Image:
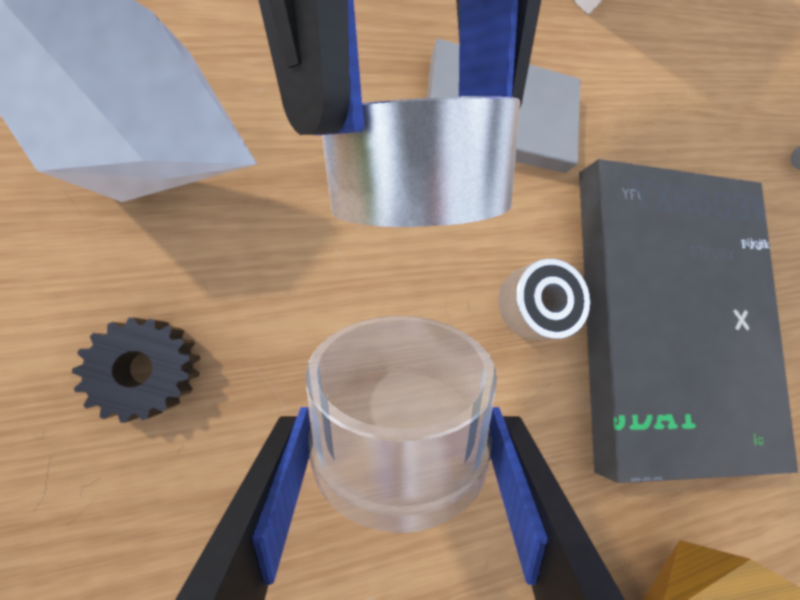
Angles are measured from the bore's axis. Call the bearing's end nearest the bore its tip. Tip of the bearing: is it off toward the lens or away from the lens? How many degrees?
Toward the lens, 4°
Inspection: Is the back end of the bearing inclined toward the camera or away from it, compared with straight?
The back end is inclined 4° away from the camera.
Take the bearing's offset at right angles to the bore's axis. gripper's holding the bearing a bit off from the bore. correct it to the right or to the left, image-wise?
to the left
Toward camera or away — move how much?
9.6 mm toward the camera.
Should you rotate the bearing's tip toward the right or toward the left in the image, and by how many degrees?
Toward the left, 4°
